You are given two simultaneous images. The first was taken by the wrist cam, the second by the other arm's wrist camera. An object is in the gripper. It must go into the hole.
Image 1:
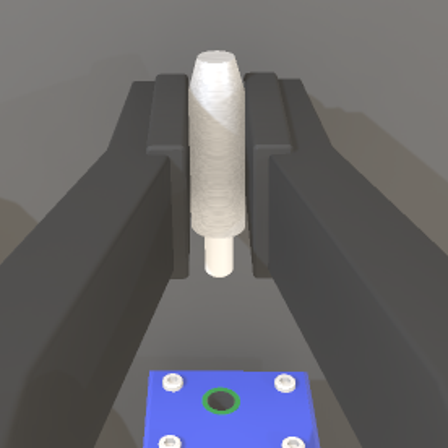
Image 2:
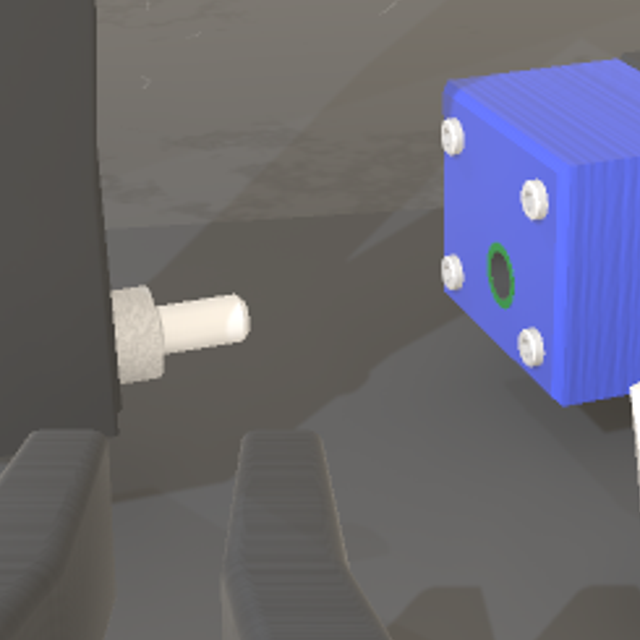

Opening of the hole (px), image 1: x=221, y=400
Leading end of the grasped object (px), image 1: x=219, y=272
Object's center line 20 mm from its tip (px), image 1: x=217, y=183
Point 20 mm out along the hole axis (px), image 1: x=219, y=322
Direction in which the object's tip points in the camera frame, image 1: [0.04, 0.94, 0.34]
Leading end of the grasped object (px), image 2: x=244, y=316
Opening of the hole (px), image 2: x=500, y=275
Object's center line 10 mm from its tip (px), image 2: x=160, y=330
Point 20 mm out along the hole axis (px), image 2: x=344, y=301
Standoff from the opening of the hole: 32.1 mm
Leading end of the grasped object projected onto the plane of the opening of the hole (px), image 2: x=500, y=274
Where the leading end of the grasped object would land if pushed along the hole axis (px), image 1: x=221, y=401

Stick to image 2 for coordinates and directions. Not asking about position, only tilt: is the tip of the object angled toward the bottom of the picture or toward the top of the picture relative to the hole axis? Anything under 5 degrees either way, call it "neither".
neither
